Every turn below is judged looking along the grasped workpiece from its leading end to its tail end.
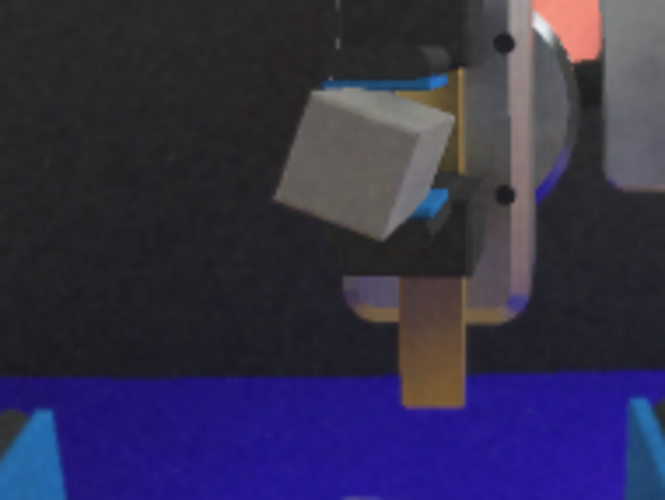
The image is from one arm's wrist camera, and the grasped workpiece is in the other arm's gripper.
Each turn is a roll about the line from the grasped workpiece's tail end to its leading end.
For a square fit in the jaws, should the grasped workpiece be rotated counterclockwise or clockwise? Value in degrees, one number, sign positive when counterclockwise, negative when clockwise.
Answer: 20

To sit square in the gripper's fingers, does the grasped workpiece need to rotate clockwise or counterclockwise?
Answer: counterclockwise
